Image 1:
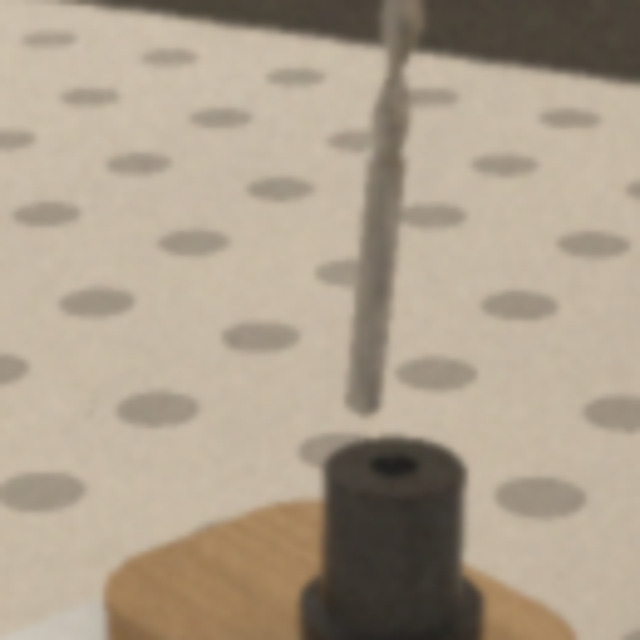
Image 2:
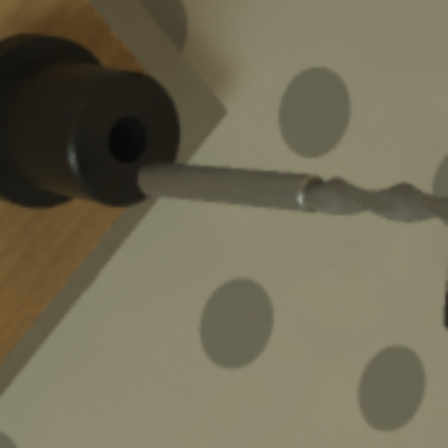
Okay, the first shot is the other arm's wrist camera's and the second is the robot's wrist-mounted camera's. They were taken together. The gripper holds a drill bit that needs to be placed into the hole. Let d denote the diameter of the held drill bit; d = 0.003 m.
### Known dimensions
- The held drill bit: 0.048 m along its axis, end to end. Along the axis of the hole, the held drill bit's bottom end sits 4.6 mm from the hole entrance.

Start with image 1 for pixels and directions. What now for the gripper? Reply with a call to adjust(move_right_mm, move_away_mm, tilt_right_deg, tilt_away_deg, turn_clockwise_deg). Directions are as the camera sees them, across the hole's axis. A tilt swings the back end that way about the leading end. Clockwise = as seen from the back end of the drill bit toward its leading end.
adjust(2.7, -1.0, -5, 1, 0)
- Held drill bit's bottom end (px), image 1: [362, 409]
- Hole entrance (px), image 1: [394, 465]
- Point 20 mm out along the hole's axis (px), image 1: [398, 236]
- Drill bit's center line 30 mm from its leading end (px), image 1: [397, 49]
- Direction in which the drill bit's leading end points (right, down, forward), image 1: [-0.06, 0.83, 0.55]
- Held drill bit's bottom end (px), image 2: [149, 178]
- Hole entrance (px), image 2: [127, 140]
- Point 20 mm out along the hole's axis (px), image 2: [271, 169]
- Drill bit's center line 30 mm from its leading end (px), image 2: [386, 200]
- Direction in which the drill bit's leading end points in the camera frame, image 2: [-0.52, -0.05, 0.85]
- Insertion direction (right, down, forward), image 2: [-0.52, -0.13, 0.85]
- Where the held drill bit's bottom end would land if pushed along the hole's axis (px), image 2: [118, 171]
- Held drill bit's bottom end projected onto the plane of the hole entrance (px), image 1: [362, 459]
